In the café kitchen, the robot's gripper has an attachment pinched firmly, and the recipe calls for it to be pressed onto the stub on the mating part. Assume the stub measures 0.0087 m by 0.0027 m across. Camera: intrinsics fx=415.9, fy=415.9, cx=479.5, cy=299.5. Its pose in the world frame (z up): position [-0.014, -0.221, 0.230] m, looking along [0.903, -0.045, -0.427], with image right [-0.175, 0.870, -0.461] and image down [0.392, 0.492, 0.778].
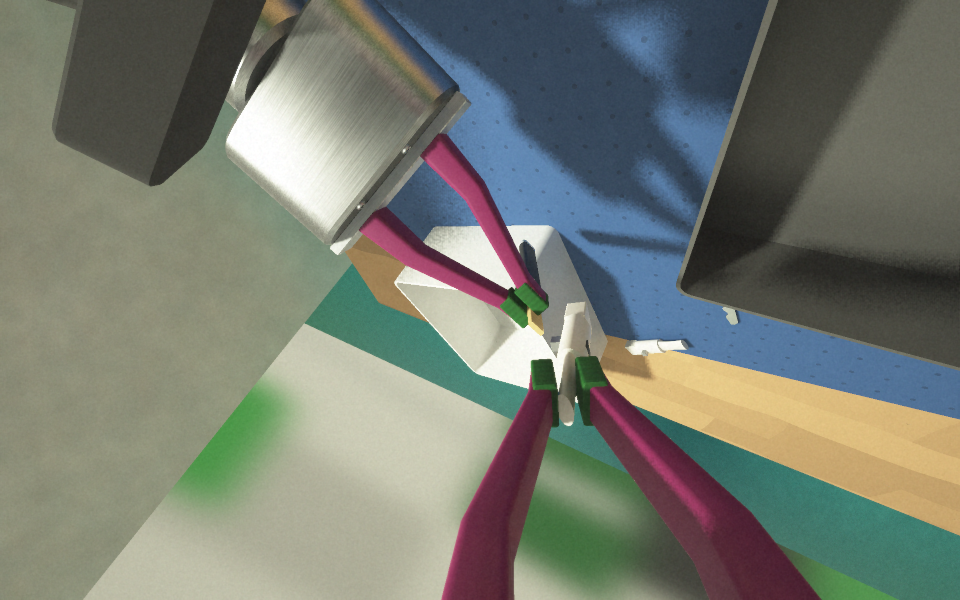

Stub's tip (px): [536, 328]
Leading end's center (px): [579, 316]
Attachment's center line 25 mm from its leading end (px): [574, 347]
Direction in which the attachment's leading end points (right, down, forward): [0.28, -0.47, 0.83]
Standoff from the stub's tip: 3.1 mm
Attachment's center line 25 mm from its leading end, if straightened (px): [588, 343]
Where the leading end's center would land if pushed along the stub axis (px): [578, 313]
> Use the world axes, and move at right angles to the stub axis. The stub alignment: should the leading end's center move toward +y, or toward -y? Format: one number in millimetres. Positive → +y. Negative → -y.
-13.1
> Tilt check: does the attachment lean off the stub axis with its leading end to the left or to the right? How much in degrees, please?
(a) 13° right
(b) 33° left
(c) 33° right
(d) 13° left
a
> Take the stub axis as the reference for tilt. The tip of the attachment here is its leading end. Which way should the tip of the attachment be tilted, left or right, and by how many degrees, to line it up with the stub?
Left, 13 degrees
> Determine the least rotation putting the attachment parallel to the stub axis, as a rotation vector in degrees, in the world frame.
[-8, -10, -4]
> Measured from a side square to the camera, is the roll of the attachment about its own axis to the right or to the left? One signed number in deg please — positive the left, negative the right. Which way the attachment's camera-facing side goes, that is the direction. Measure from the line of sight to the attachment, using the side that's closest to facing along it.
17
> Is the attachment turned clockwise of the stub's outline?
Yes.
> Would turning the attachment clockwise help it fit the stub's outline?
No.
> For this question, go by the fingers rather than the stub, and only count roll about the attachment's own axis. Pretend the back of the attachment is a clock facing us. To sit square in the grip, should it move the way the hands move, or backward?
It should move the way the hands move, 10°.
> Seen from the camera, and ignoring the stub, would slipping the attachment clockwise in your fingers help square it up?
Yes
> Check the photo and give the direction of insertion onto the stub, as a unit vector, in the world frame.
[0.65, -0.18, -0.74]
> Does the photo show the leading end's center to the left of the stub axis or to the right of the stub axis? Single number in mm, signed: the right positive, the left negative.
20.8
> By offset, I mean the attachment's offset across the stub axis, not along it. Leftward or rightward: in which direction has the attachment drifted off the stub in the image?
Rightward
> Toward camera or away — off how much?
3.5 mm toward the camera.
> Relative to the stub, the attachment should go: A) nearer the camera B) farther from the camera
B
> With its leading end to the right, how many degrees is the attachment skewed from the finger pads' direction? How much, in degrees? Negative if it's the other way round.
13
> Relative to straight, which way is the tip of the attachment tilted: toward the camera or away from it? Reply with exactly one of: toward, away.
toward
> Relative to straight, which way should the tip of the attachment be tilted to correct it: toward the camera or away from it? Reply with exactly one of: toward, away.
away
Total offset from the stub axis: 21.1 mm
